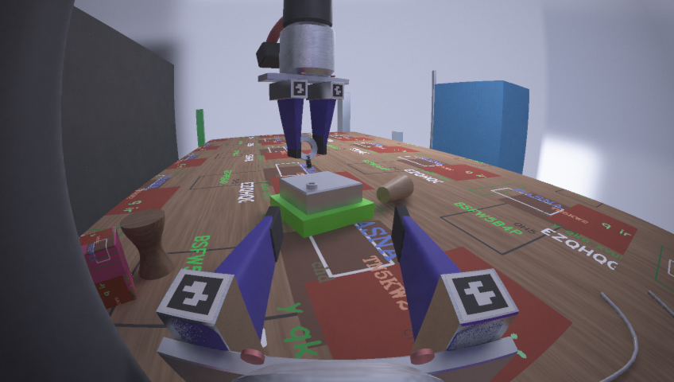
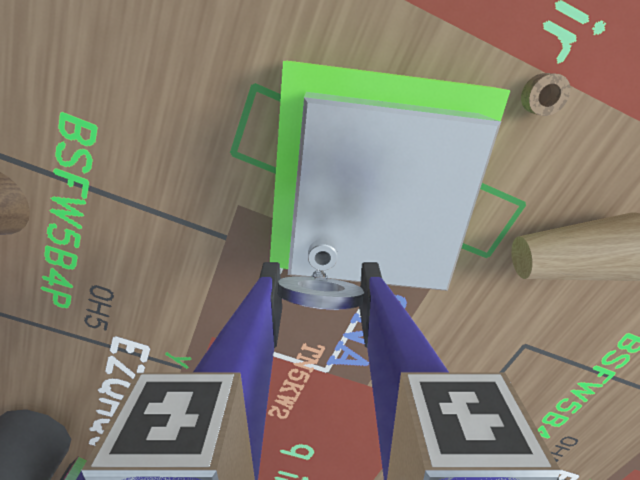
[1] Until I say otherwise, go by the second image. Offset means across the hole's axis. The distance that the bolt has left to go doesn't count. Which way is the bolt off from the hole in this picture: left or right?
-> left

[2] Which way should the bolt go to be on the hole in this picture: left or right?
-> right

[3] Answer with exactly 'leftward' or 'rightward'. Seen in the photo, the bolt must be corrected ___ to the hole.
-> rightward

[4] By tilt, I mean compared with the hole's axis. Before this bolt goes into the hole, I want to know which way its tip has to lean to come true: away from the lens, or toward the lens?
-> Toward the lens

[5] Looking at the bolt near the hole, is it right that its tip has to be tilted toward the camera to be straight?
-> Yes
